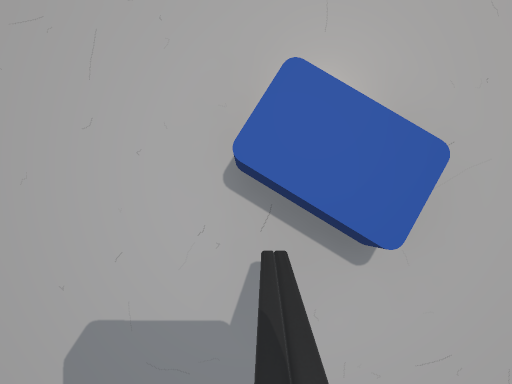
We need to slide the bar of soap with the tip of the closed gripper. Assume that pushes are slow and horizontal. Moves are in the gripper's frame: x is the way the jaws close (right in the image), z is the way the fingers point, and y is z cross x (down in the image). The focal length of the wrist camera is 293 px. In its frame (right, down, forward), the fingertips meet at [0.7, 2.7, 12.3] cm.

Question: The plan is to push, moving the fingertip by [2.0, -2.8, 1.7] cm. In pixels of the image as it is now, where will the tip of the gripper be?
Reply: [319, 180]

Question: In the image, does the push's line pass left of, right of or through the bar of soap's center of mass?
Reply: Through it

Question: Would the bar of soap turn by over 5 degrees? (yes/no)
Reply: no
